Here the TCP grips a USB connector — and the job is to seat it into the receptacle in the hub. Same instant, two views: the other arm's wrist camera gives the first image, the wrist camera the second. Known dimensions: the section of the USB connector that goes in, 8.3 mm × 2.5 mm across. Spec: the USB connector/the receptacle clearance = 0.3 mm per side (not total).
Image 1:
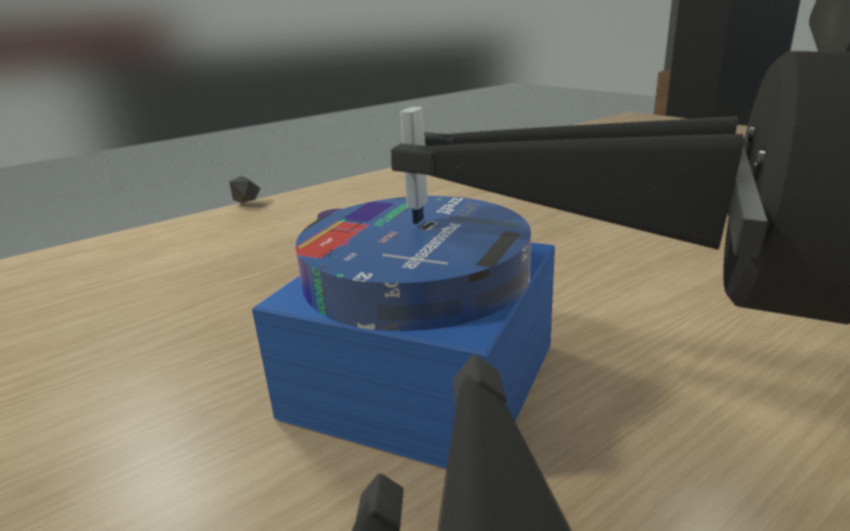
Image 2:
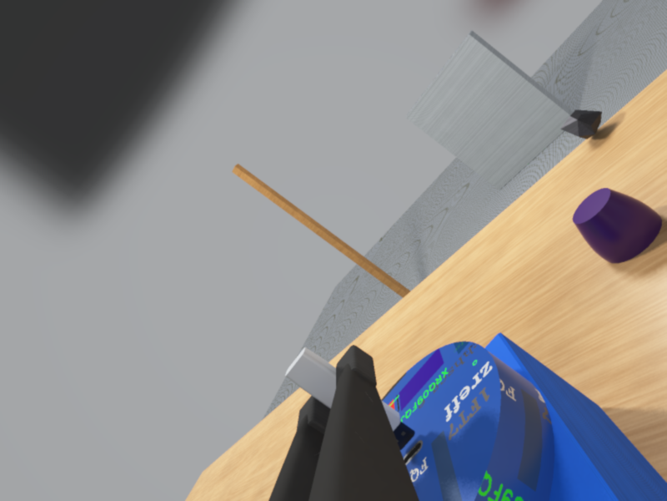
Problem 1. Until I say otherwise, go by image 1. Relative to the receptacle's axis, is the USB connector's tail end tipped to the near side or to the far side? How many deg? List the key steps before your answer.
Leading end at (418, 221)
30 mm back along its center line: (414, 149)
If it were straight, that would be at (414, 149)
The difference has a component of 0.0 px to the far side
At about 0.58 px/mm, that's 0.0 / 0.58 = 0.0 mm
Its tail end leans asin(0.0 / 30) = 0° that way
Final answer: 0°
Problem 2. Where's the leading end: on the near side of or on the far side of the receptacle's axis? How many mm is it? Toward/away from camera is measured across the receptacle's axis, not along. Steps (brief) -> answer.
Image 1: leading end at (418, 221), receptacle at (428, 226)
Image 2: leading end at (407, 440), receptacle at (412, 453)
Let g be the gap along the axis, d the offset away from image 1's camera, and s the offset to the right in image 1
s ≈ -4.1 mm
In image 1 it looks 2.2 mm out along the axis: 0.94 g + 0.35 d = 2.2
In image 2 it looks -2.3 mm across the axis (down is positive): -1.0 d + 0.03 s = -2.3
Solving: g = 1.5 mm, d = 2.2 mm
Final answer: Far side, 2.2 mm
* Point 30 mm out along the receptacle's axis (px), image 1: (424, 154)
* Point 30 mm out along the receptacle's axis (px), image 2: (336, 399)
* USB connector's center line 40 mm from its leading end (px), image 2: (309, 371)
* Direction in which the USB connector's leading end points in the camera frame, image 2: [0.80, 0.59, 0.08]
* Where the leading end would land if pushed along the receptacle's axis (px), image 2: (411, 443)
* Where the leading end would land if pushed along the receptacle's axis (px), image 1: (418, 224)
